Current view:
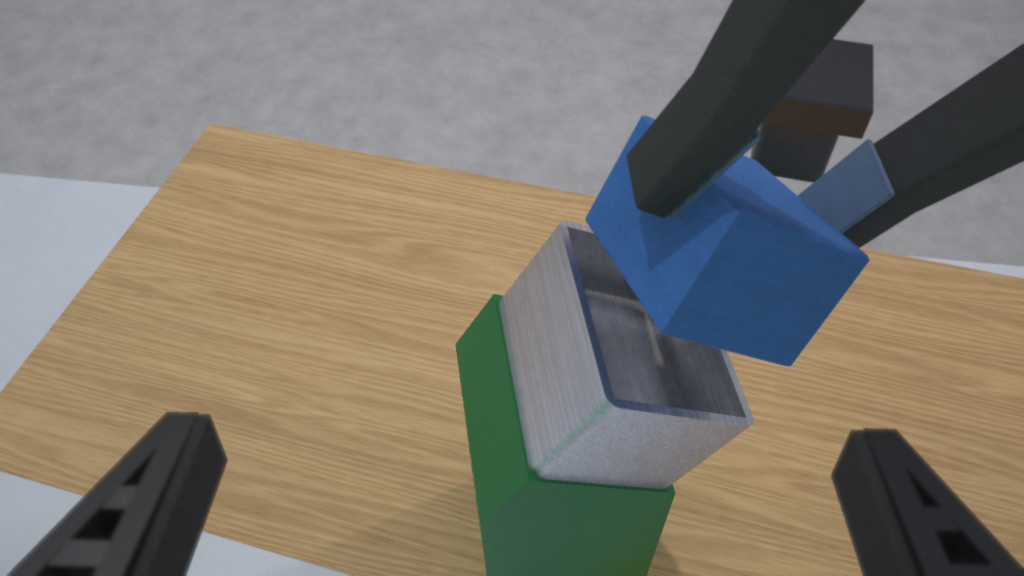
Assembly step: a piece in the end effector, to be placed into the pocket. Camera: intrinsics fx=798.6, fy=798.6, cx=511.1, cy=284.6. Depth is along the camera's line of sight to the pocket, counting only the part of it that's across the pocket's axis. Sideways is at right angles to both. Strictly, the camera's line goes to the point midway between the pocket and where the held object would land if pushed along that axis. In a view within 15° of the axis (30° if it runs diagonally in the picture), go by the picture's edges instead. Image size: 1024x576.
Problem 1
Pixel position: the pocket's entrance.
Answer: (653, 318)
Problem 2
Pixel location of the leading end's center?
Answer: (680, 290)
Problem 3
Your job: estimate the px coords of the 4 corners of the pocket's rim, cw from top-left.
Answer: (567, 226), (684, 257), (746, 417), (614, 398)
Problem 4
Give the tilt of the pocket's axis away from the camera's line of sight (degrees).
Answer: 55°
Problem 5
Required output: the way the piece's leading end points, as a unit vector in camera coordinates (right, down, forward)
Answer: [-0.42, 0.80, 0.42]
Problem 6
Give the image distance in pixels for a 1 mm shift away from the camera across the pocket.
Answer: 2.2
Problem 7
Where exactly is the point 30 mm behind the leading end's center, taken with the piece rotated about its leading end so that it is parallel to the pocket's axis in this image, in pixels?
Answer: (759, 211)
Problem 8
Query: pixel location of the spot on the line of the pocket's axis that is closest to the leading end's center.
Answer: (681, 292)
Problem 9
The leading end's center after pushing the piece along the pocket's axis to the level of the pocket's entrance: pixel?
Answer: (653, 317)
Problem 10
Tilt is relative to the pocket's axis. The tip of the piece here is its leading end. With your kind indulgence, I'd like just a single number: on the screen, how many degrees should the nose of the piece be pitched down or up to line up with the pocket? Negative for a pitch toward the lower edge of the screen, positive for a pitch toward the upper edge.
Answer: +12°
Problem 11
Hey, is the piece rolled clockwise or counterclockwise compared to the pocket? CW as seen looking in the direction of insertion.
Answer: Clockwise
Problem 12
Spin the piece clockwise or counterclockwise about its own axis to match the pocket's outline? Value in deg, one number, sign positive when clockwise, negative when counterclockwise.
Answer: -3
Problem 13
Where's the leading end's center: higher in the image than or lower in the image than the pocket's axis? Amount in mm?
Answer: 0 mm
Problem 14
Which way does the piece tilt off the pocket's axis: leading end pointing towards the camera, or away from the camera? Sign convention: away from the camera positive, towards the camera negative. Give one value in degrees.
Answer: -13
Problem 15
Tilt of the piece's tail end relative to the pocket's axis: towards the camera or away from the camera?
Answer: Away
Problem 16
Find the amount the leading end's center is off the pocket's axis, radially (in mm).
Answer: 1 mm
